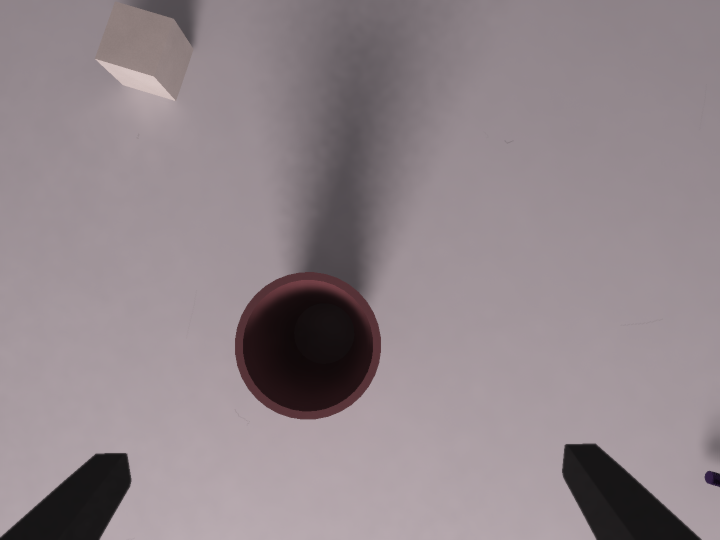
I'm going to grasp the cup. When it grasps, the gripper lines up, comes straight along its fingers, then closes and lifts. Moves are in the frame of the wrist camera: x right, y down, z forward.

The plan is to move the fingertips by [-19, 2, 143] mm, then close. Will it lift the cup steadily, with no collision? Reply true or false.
true

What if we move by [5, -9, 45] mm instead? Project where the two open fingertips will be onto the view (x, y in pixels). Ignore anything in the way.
[217, 373] and [519, 367]

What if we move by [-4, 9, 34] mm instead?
[170, 453] and [495, 446]

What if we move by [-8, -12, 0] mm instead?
[87, 406] and [520, 397]
